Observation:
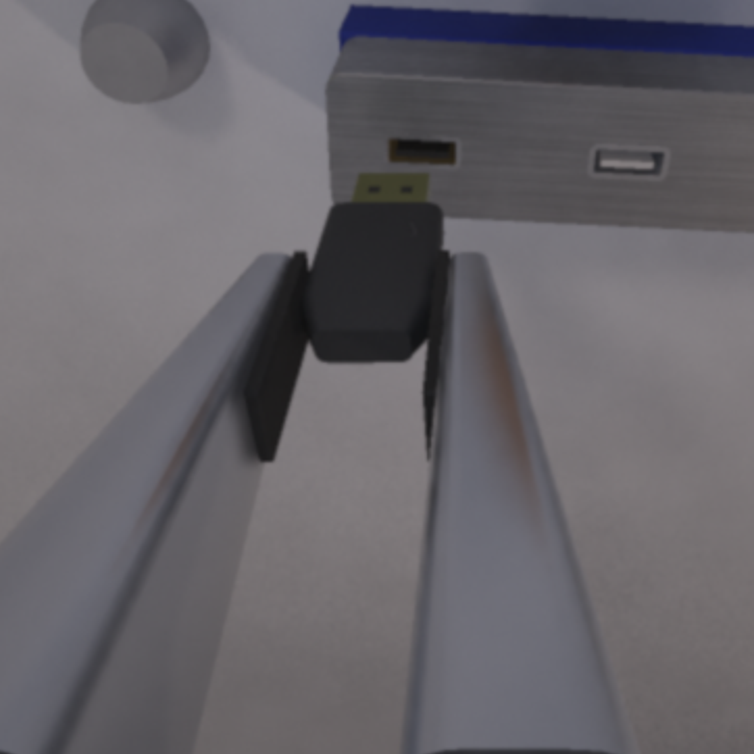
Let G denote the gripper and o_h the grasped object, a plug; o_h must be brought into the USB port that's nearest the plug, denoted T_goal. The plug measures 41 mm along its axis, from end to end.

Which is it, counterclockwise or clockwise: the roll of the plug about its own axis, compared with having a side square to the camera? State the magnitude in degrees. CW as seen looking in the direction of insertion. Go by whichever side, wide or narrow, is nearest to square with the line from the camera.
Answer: counterclockwise, 14°
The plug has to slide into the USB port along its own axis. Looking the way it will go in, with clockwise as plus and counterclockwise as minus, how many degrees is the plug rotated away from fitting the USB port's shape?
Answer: -4°
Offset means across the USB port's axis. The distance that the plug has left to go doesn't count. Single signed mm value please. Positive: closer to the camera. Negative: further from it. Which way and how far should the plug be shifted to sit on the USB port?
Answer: 1.1
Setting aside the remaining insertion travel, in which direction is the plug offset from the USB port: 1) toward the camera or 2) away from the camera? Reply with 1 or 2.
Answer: 2
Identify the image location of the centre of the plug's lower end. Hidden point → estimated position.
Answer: (395, 183)
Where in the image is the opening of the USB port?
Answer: (422, 151)
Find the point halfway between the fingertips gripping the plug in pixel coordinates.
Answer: (375, 281)
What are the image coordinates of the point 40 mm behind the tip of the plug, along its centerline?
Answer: (363, 341)
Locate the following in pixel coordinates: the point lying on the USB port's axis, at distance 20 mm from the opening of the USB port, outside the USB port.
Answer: (412, 210)
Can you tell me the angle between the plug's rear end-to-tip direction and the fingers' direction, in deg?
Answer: 0°
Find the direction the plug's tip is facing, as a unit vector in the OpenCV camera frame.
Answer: [0.01, -0.53, 0.85]
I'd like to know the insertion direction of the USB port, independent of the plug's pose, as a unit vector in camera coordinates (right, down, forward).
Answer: [0.01, -0.53, 0.85]
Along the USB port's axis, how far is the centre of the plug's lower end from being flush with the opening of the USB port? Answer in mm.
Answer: 10.9 mm
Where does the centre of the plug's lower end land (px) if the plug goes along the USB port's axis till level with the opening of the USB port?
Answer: (401, 153)
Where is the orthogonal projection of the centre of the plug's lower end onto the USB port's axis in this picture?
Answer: (417, 182)
